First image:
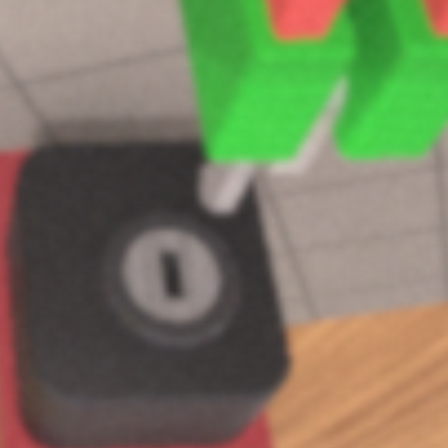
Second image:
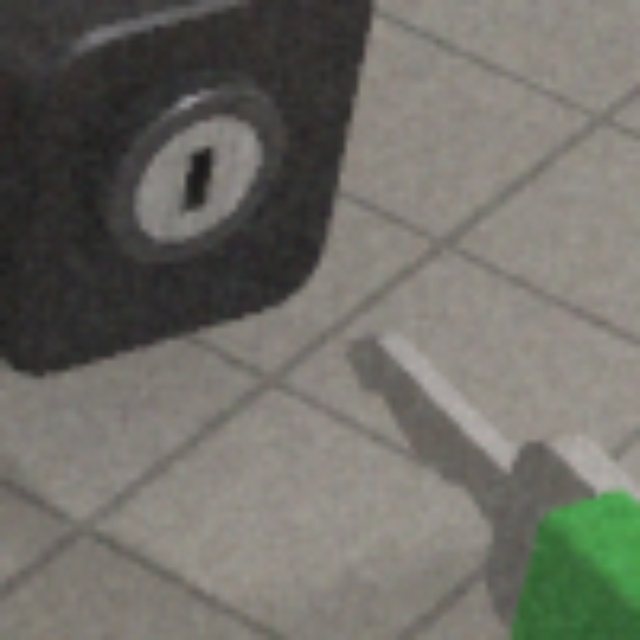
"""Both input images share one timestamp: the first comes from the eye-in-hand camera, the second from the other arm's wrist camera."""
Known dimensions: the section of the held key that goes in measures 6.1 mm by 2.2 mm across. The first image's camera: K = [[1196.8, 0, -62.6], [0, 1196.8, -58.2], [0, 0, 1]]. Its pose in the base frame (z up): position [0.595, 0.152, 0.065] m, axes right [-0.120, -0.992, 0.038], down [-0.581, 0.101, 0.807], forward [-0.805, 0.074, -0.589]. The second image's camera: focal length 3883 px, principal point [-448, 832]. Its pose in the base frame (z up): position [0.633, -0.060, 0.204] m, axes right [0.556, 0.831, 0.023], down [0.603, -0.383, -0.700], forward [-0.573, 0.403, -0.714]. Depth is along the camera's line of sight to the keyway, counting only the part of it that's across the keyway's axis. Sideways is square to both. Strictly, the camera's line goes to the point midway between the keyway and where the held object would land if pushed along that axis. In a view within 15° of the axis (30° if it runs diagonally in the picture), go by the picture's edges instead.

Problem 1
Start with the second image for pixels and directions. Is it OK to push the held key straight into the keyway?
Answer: Yes. It's lined up and straight, so slide it straight in.
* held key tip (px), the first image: [211, 195]
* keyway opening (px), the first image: [171, 274]
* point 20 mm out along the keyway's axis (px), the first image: [202, 210]
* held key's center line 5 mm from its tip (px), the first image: [221, 176]
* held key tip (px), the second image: [359, 344]
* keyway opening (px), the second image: [197, 179]
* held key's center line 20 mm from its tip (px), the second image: [504, 493]
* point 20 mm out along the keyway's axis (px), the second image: [330, 314]
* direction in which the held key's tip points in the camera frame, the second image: [-0.43, -0.65, 0.62]
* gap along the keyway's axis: 2.44 cm
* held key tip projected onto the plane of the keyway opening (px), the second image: [196, 179]
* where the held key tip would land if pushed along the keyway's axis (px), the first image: [172, 274]
